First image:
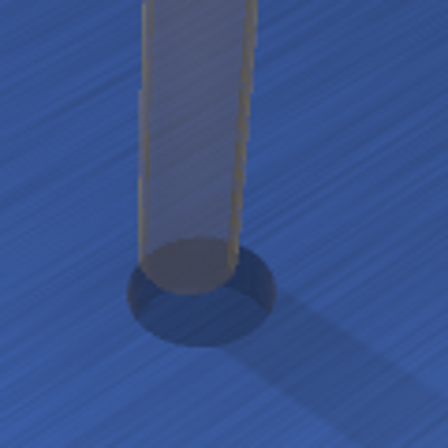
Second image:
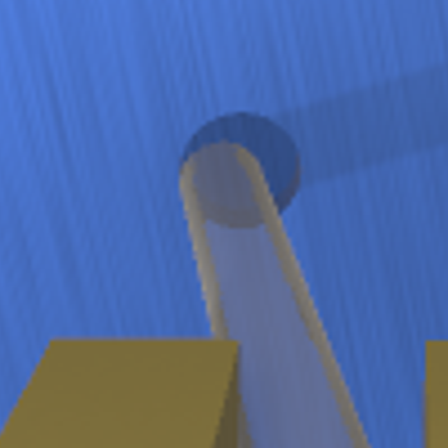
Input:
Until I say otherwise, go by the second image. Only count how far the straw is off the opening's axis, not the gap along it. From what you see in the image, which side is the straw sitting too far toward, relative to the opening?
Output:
The left
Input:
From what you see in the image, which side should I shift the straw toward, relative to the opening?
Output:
The right
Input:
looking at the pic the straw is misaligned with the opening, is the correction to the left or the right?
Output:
to the right
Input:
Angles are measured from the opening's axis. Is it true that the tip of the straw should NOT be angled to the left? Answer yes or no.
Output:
yes
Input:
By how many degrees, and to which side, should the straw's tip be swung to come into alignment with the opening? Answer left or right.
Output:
7 degrees, right
